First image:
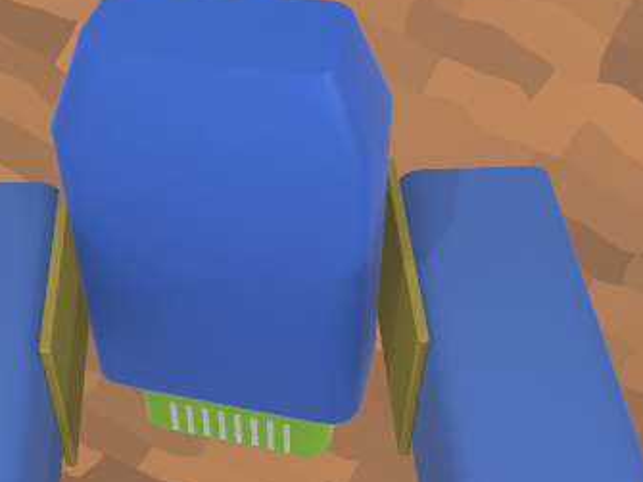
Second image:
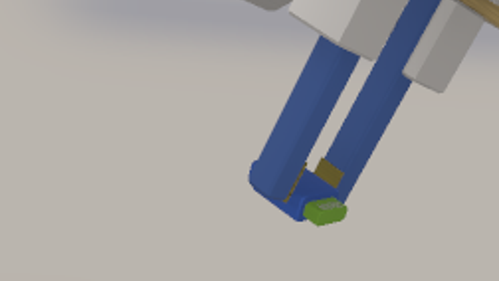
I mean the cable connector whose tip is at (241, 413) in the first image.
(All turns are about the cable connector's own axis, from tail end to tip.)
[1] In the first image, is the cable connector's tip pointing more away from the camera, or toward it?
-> Away
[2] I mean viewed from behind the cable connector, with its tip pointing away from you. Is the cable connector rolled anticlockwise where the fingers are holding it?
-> No
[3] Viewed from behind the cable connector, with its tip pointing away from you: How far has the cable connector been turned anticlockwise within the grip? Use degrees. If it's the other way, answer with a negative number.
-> -16.8
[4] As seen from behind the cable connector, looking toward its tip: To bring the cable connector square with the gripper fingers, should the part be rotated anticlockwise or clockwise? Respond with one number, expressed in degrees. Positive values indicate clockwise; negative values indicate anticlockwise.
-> -16.8
